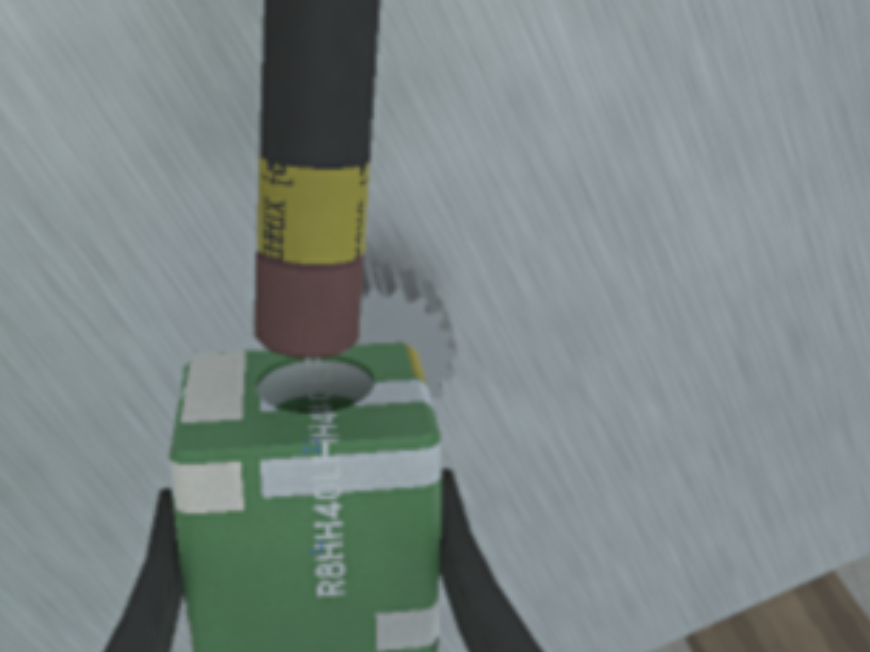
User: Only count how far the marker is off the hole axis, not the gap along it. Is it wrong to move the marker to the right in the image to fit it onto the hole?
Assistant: No
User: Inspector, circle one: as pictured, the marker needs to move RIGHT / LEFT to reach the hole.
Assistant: Right
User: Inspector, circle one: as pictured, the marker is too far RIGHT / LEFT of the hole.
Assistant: Left
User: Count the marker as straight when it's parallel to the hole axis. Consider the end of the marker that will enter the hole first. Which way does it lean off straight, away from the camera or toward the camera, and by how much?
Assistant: Toward the camera, 5°
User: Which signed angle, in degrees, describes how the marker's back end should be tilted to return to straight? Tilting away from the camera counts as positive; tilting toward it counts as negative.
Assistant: -5°
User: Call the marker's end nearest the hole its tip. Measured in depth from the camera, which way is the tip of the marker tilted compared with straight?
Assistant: Toward the camera
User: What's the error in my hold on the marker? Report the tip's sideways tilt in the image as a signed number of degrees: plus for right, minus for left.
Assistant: -5°
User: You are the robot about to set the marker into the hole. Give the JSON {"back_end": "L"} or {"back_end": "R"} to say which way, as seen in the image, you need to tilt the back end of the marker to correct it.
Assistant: {"back_end": "L"}
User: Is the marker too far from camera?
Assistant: No
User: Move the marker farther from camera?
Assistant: Yes
